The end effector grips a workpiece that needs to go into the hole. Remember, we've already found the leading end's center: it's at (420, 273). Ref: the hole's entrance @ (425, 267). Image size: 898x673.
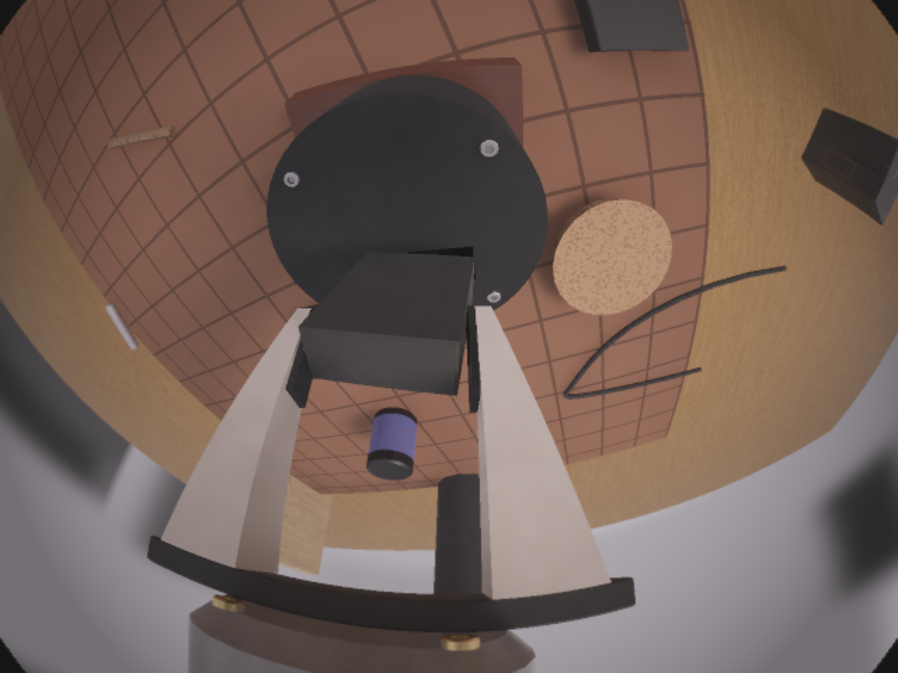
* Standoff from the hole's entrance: 13.0 mm
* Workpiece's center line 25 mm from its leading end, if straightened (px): (415, 325)
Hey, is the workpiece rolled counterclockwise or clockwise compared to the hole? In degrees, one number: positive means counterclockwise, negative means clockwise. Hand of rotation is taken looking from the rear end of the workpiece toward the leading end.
-6
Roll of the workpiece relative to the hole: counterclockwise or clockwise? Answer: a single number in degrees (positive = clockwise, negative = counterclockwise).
6
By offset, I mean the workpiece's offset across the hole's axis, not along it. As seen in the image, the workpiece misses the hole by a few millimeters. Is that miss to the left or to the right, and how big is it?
To the left, 1.7 mm
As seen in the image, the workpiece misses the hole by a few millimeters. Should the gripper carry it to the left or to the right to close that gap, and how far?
To the right, 1.7 mm
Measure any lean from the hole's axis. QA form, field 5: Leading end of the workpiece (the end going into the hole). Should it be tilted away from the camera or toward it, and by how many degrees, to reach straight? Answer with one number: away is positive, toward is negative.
-16°
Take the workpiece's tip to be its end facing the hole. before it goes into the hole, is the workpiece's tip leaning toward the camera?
no
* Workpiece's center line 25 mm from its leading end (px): (403, 306)
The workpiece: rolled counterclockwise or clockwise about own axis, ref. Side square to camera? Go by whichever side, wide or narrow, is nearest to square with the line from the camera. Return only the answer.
Counterclockwise
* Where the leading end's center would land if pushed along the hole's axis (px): (422, 252)
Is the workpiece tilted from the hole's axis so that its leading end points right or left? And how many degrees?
9° right
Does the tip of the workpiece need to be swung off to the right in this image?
No.
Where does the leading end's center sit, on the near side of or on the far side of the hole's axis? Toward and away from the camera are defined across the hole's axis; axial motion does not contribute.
Near side
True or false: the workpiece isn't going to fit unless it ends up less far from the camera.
False
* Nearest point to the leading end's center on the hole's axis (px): (423, 289)
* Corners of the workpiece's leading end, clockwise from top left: (370, 253), (472, 258), (470, 295), (374, 288)
